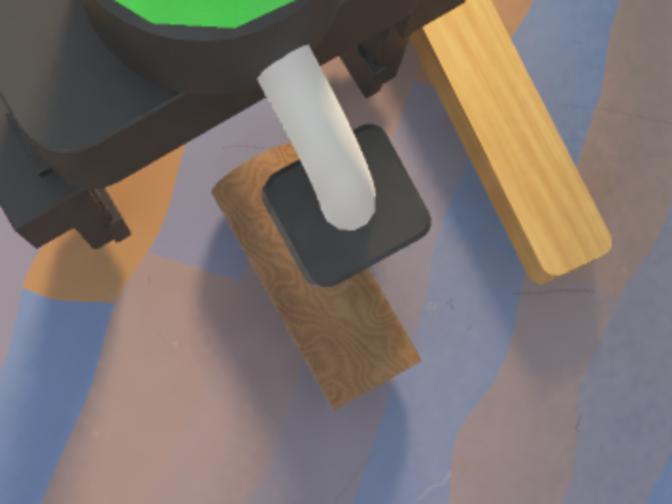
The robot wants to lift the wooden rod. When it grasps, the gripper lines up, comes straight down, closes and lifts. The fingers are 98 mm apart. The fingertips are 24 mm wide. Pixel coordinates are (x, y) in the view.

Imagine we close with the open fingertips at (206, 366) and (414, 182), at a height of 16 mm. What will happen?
It's held firmly, and lifts cleanly.
